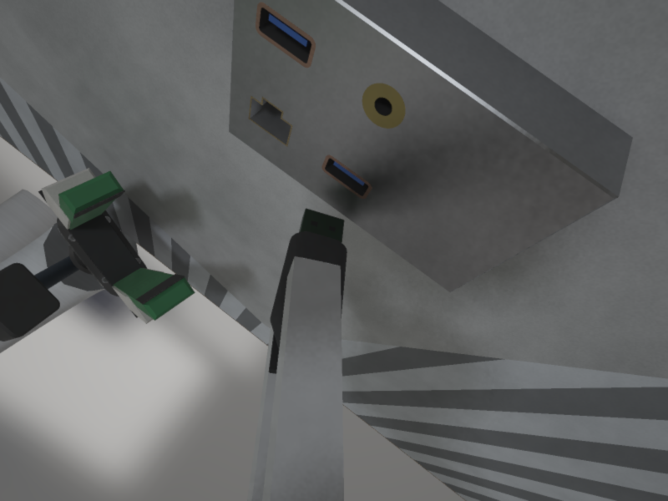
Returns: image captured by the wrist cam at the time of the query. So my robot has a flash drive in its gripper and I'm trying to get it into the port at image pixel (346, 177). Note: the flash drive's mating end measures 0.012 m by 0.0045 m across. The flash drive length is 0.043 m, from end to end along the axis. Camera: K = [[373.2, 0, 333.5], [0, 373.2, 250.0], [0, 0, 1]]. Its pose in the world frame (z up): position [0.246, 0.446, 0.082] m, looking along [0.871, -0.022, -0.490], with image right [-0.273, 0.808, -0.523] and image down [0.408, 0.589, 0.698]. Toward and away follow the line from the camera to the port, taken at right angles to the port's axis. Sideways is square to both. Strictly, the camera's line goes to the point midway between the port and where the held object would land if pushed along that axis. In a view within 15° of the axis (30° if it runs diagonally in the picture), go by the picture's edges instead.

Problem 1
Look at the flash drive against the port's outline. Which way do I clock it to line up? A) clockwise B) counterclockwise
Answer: A
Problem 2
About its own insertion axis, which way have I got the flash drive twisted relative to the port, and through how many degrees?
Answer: Counterclockwise, through 5 degrees.
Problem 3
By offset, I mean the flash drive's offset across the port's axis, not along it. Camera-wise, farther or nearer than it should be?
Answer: Farther
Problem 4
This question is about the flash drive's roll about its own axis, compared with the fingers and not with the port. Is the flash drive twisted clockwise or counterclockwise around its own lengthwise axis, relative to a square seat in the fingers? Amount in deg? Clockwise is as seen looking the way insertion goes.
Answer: 0°
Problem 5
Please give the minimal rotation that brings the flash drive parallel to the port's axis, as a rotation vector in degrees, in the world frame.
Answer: [21, 19, 0]
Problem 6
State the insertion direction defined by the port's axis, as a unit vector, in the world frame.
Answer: [0.00, 0.00, -1.00]
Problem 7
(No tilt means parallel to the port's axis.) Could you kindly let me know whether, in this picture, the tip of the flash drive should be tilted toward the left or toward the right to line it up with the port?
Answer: The tip should be tilted toward the right.
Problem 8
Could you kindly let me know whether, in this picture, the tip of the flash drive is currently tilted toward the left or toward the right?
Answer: The tip is tilted toward the left.
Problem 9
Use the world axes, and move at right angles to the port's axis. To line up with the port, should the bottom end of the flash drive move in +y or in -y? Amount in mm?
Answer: -y, 0.4 mm
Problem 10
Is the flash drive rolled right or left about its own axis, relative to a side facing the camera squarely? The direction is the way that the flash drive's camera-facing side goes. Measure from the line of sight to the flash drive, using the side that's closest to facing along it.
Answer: right
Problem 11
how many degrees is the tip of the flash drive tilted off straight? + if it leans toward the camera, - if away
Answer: -22°
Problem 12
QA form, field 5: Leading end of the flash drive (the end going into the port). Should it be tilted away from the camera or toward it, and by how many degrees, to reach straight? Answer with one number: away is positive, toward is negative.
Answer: -22°
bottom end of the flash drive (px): (323, 218)
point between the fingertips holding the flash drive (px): (303, 291)
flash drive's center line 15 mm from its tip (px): (317, 254)
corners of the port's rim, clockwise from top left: (329, 157), (369, 186), (362, 196), (324, 169)
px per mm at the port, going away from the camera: 2.4
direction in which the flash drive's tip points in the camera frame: [0.09, -0.70, 0.71]
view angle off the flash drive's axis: 40°
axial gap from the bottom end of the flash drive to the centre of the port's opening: 4.2 mm
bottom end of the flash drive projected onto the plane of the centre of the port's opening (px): (330, 209)
